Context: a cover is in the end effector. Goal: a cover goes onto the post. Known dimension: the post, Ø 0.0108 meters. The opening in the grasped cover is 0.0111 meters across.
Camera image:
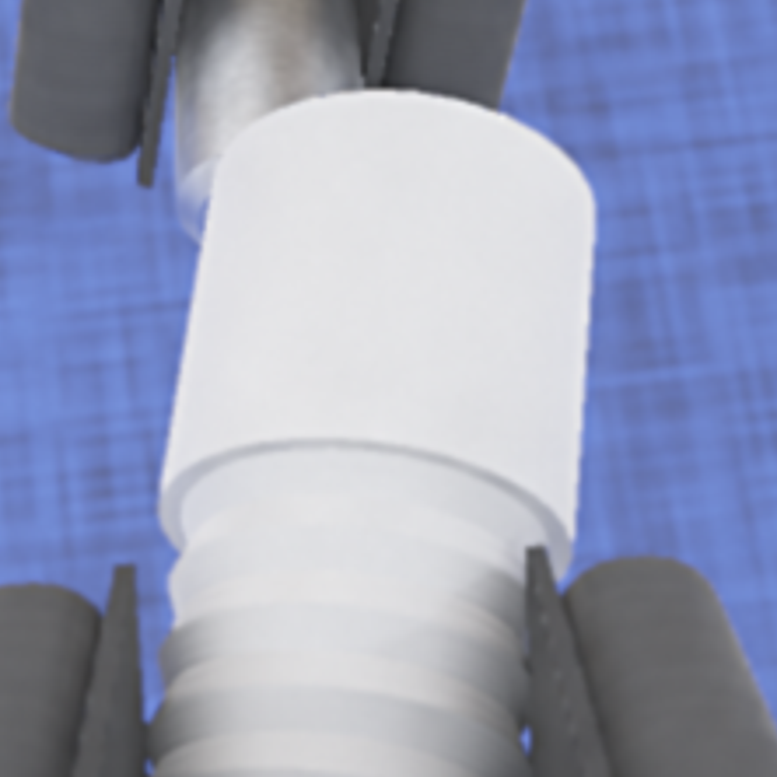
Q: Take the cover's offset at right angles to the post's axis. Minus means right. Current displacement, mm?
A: -7.2 mm

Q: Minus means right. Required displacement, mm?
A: 7.2 mm

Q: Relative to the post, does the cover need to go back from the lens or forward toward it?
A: Back from the lens, 3.8 mm.

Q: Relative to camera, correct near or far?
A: Far

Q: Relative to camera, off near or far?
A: Near

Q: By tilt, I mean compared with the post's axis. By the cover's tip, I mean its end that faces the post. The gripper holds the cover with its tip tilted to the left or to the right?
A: The tip is tilted to the right.

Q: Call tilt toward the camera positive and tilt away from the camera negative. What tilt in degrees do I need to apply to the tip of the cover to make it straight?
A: -3°

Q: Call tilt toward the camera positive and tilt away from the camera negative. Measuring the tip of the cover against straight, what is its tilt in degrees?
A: +3°
